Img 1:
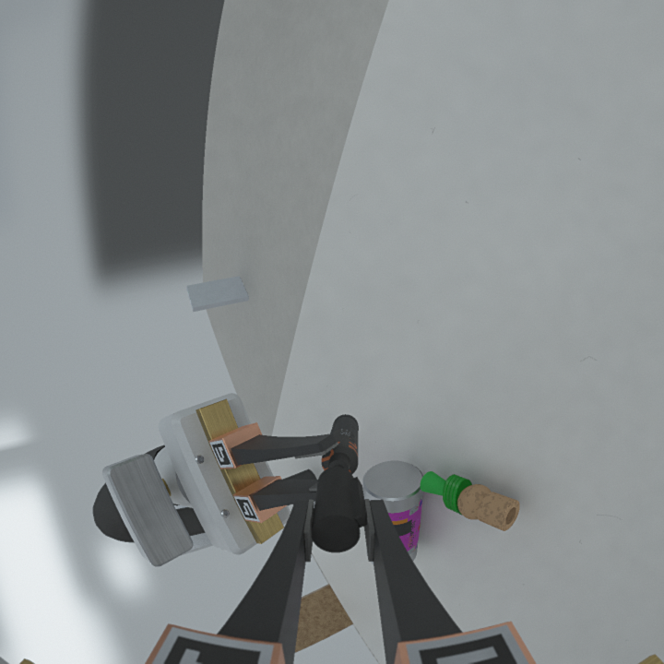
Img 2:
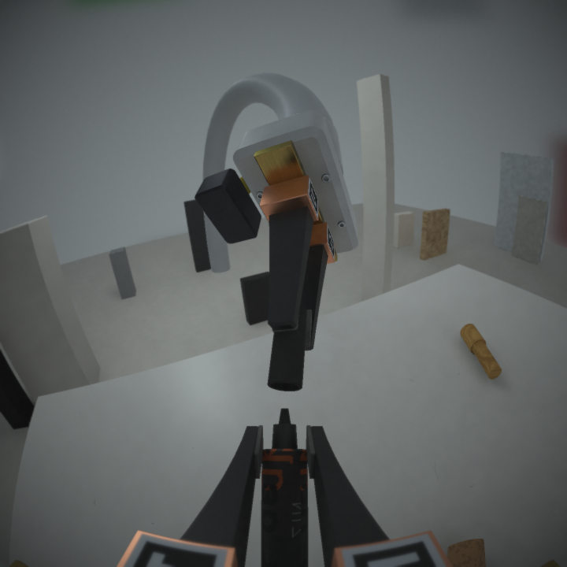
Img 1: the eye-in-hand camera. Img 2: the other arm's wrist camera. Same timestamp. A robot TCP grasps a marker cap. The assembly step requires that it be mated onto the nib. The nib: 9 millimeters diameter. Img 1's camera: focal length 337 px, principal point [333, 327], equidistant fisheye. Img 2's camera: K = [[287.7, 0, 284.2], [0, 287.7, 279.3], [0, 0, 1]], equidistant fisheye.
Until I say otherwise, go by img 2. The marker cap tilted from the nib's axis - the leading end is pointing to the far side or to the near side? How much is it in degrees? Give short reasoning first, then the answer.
Leading end at [284, 387]
20 mm back along its center line: [289, 338]
If it were straight, that would be at [284, 338]
The difference has a component of 0.5 px to the far side
At about 1.01 px/mm, that's 0.5 / 1.01 = 0.5 mm
Its back end leans asin(0.5 / 20) = 1° that way, so its leading end points to the near side
=> 1 deg to the near side
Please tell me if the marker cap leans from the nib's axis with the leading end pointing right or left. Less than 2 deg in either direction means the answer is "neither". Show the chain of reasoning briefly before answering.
Leading end at [284, 387]
20 mm back along its center line: [289, 338]
If it were straight, that would be at [284, 338]
The difference has a component of 4.5 px right
At about 2.52 px/mm, that's 4.5 / 2.52 = 1.8 mm
Its back end leans asin(1.8 / 20) = 5° that way, so its leading end points left
=> Left
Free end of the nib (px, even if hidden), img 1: [337, 474]
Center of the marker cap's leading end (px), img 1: [336, 482]
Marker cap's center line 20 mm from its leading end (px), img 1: [335, 511]
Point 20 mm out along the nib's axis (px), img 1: [333, 496]
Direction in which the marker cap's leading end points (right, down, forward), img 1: [0.01, 0.00, 1.00]
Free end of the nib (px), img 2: [284, 408]
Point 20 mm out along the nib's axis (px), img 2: [284, 357]
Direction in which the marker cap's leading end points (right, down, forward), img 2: [-0.09, 0.79, -0.60]
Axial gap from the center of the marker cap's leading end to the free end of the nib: 8.3 mm
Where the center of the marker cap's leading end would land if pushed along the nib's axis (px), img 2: [284, 408]
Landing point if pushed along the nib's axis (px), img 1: [337, 474]
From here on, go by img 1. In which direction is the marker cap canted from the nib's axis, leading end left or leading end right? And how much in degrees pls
4 deg left
